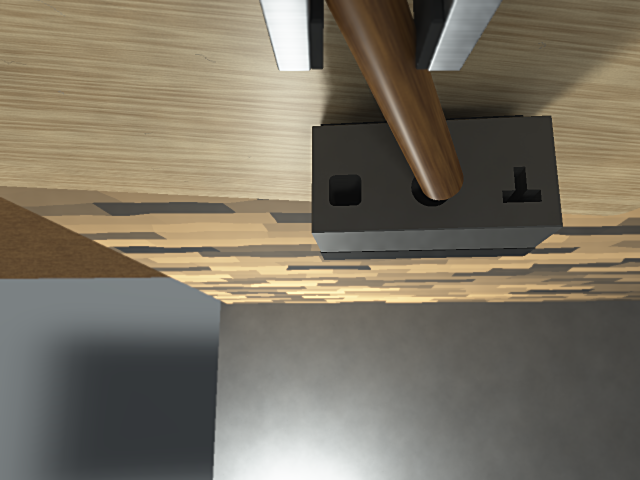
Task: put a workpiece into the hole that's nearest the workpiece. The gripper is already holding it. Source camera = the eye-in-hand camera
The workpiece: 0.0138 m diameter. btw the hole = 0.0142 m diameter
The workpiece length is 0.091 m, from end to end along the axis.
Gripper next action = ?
Swing the workpiece's rear end 17.2 degrees to the right, pivoting on its tip. Move the workpiece 2.4 mm to the left and 2.0 mm away from the viewer. Then slide it straight in.
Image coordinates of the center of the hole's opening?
[431, 187]
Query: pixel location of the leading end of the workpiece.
[441, 180]
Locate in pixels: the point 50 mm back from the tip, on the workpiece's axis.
[405, 94]
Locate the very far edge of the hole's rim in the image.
[437, 169]
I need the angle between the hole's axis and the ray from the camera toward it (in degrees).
19.2 degrees
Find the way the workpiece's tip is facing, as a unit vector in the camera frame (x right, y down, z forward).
[0.37, 0.32, 0.87]
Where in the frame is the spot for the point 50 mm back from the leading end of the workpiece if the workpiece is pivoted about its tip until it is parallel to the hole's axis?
[466, 109]
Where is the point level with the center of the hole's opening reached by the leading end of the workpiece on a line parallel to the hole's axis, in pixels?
[436, 194]
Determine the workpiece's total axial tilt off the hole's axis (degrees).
17.2 degrees
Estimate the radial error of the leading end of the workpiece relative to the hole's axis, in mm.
3.1 mm
